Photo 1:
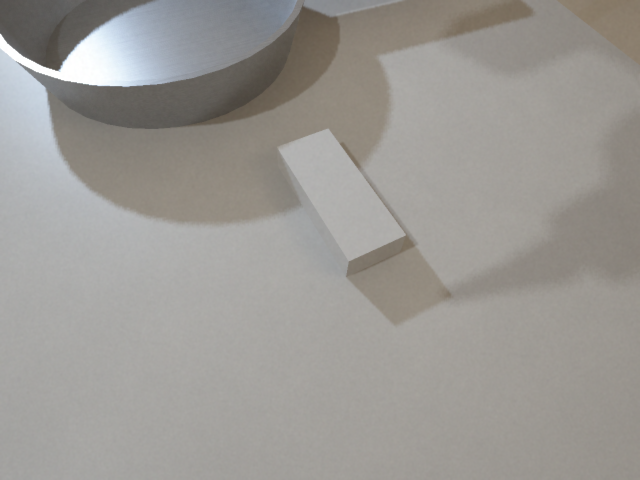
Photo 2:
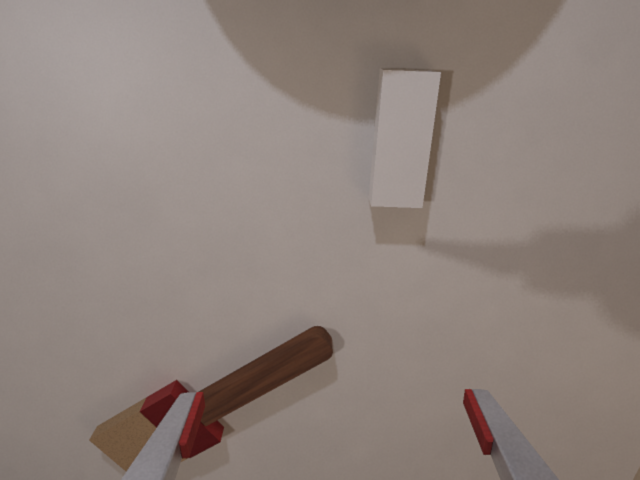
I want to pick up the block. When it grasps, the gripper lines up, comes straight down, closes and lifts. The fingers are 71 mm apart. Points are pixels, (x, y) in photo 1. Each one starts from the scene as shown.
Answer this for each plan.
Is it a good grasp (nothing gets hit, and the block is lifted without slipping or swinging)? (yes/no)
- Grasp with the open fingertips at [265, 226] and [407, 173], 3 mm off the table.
yes
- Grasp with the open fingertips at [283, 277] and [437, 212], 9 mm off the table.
yes
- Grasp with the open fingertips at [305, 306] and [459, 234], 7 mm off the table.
no
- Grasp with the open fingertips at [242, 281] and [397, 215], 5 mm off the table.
yes
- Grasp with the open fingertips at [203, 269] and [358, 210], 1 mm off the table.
no
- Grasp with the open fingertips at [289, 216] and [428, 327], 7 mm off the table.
no
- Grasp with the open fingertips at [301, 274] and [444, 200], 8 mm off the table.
yes
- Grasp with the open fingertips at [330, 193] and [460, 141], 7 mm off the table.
no
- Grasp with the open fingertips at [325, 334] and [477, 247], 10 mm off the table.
no
